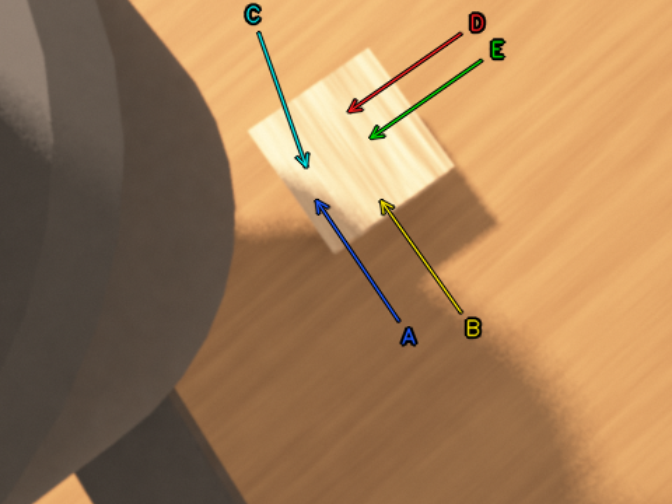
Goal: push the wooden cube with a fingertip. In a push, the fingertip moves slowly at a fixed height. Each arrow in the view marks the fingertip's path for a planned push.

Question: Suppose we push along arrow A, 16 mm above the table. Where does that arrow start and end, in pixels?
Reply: From (398, 320) to (316, 200)

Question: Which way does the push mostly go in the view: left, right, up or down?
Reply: up

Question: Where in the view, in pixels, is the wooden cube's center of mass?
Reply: (350, 158)

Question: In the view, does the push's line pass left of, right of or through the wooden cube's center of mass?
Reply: Left of it

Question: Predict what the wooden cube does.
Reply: It slides, and turns clockwise by about 40° (seen from above).
